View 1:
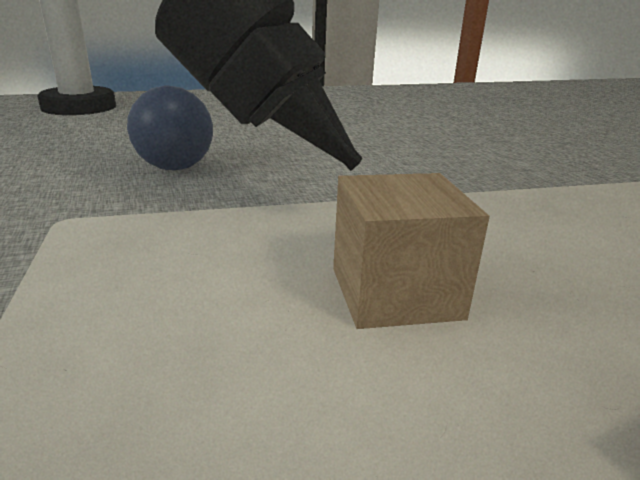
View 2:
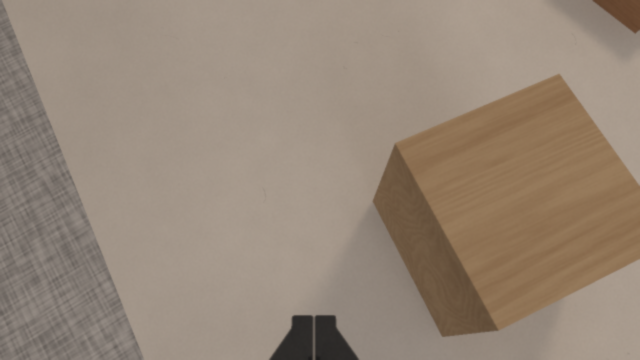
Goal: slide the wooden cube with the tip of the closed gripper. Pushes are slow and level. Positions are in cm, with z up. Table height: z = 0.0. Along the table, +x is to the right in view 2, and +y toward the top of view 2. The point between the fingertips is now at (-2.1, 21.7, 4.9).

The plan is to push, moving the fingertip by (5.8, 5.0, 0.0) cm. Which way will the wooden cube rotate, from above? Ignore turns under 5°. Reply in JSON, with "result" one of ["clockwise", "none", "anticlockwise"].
{"result": "clockwise"}

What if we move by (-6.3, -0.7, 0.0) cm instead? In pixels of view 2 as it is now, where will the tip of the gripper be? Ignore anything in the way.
(79, 352)

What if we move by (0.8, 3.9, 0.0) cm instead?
(340, 188)
